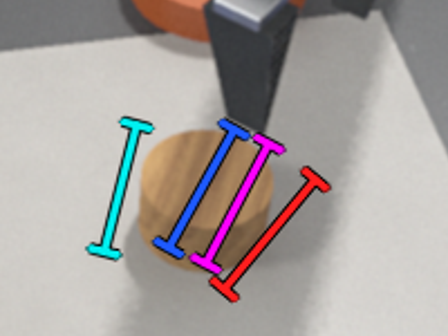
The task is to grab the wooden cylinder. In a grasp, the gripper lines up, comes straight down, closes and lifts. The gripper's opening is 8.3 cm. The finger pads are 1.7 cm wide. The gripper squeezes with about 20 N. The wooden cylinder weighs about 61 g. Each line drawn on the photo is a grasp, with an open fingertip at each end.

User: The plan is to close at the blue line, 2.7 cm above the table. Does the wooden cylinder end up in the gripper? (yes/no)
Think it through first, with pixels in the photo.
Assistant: Open fingertips: [168, 247] and [234, 129]
Way in: clear.
The fingers overlap it by 0.6 cm from their tips.
Width at the pads: 6.2 cm
Once gripped, the pads press on it head-on.
Weight: about 61 g
Center of mass: [204, 200], 0.2 cm horizontally from the middle of where it's gripped
The pads can hold that.
Answer: yes
